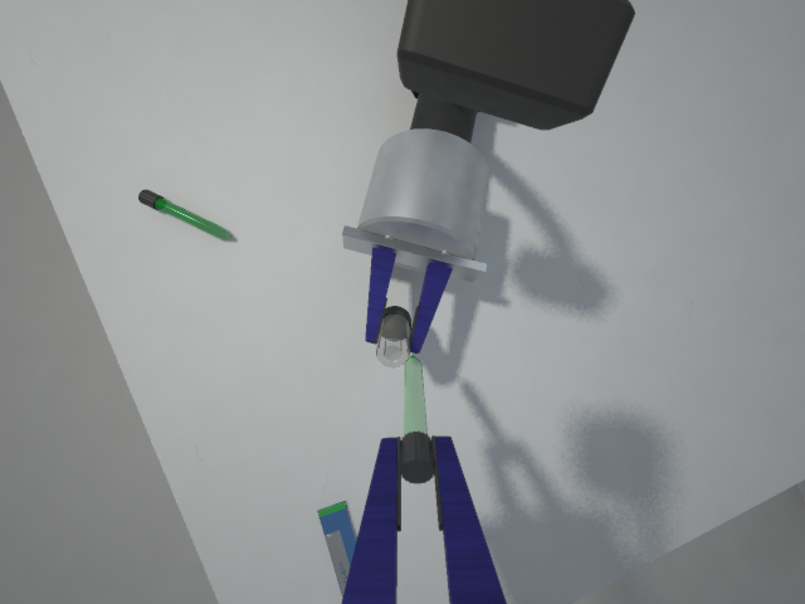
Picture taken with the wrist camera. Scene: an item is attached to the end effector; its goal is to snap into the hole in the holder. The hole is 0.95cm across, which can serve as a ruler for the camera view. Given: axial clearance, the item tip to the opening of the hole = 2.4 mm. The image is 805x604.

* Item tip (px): (412, 356)
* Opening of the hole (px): (392, 353)
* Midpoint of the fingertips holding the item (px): (416, 439)
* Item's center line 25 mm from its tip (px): (413, 386)
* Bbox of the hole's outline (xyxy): [383, 346, 401, 361]
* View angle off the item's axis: 32°
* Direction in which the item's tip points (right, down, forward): [0.01, -0.38, 0.92]
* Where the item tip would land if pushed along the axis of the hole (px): (412, 354)
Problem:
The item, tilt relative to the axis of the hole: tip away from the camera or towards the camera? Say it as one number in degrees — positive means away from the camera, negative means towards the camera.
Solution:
0
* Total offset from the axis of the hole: 10.5 mm
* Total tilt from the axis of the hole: 0°
